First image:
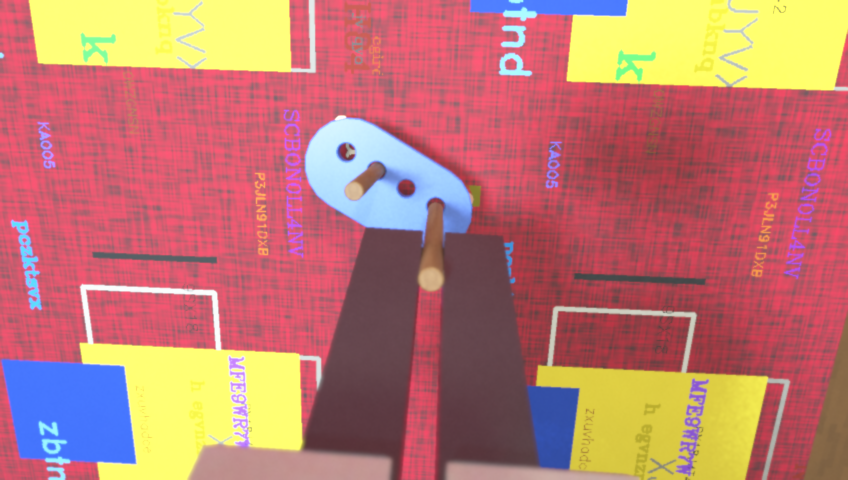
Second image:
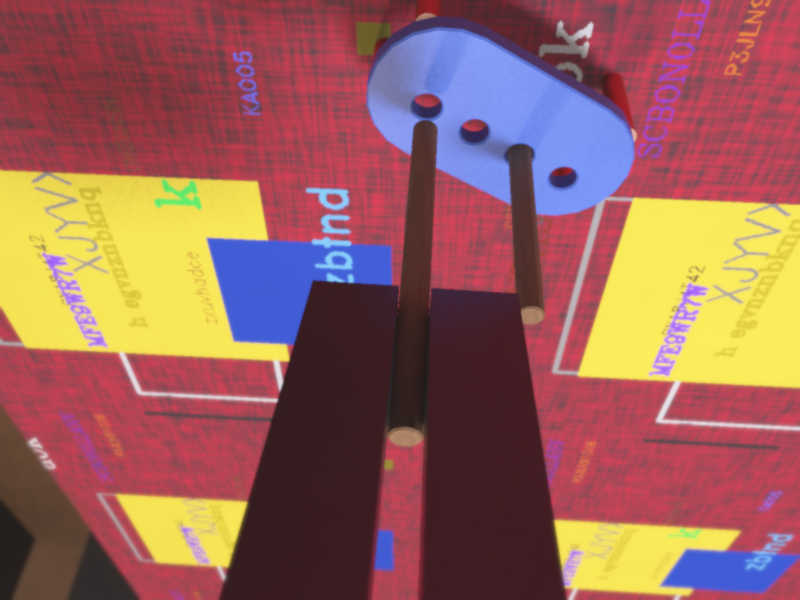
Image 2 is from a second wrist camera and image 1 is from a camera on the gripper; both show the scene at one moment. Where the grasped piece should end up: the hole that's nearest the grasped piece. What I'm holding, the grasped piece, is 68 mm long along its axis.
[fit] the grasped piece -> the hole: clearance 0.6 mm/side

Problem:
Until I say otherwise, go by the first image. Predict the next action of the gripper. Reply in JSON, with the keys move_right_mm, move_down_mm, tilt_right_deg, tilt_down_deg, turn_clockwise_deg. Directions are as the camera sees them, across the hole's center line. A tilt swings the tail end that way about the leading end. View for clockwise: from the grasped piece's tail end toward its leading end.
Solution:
{"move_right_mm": -0.1, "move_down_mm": 0.3, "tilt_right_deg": 0, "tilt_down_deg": 0, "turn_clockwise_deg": 0}
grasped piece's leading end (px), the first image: [435, 209]
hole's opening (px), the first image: [435, 206]
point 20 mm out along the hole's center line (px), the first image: [434, 219]
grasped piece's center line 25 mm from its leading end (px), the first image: [434, 227]
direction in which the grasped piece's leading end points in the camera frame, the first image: [0.03, -0.25, 0.97]
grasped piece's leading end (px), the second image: [425, 129]
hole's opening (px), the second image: [427, 107]
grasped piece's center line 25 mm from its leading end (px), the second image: [419, 218]
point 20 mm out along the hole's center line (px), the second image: [422, 173]
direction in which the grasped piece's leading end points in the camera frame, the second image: [0.06, -0.75, 0.65]
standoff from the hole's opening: 6.7 mm
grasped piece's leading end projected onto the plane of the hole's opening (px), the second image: [426, 108]
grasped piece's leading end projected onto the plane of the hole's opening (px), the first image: [435, 205]
